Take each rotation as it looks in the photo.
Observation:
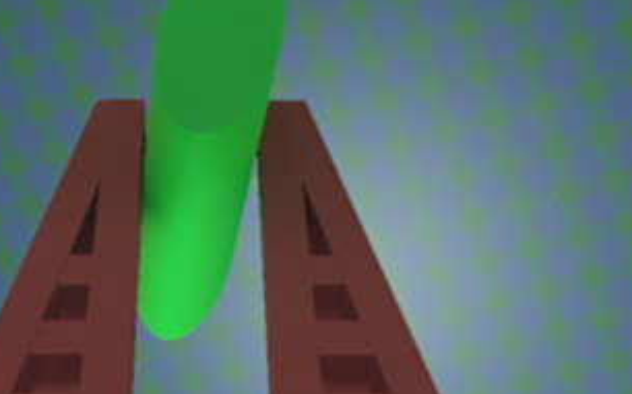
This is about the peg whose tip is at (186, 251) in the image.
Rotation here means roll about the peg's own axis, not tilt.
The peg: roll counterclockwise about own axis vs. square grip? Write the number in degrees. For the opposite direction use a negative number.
-13

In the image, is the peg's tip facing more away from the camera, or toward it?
away
